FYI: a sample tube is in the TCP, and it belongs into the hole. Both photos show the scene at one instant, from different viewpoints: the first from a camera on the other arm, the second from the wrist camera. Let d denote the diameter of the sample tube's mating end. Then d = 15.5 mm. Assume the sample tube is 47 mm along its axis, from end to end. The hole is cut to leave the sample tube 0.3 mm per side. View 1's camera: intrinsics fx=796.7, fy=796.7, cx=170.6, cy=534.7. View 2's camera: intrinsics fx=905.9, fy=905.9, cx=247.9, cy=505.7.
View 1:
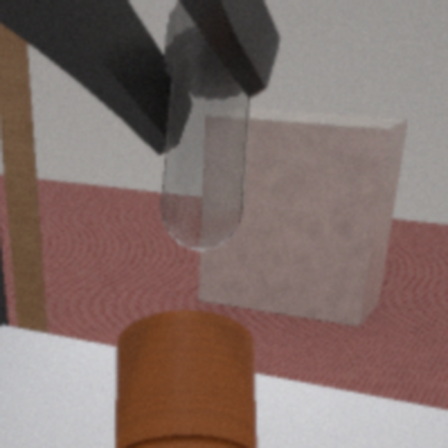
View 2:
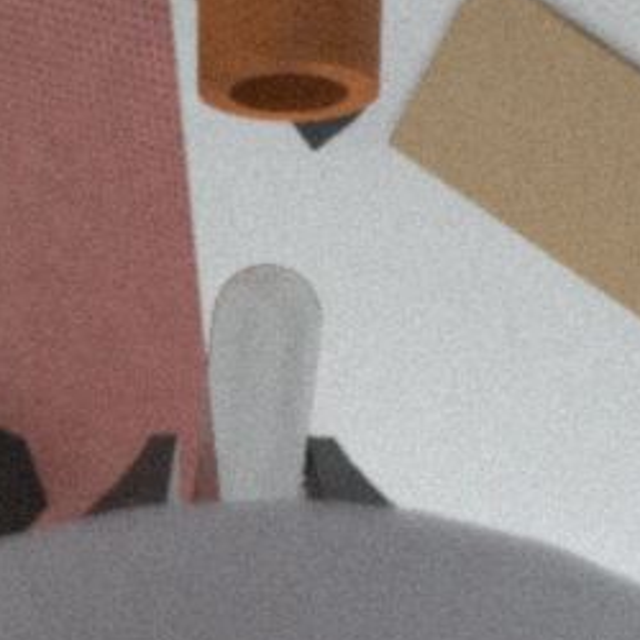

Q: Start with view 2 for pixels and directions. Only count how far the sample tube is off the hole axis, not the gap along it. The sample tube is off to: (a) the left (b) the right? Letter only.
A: a
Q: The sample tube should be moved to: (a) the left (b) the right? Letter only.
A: b
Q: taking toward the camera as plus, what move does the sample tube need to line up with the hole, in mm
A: +2 mm
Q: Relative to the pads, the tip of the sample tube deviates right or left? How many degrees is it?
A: right, 6 degrees
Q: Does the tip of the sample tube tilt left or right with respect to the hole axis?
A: right
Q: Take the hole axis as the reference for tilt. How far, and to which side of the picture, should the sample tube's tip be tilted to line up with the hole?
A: 6° to the left
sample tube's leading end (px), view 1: (199, 243)
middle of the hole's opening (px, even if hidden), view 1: (185, 347)
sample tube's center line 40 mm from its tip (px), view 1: (213, 60)
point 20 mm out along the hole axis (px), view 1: (184, 249)
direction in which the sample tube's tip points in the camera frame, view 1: [-0.08, 0.97, -0.21]
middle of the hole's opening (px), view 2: (288, 94)
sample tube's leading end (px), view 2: (273, 265)
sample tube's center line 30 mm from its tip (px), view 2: (249, 479)
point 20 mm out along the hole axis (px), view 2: (285, 248)
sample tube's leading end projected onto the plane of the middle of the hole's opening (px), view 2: (275, 100)
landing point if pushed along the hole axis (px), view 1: (200, 349)
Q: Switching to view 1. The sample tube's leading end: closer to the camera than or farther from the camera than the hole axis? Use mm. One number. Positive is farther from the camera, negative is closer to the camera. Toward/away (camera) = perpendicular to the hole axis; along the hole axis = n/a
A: 1
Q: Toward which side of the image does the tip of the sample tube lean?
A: Left
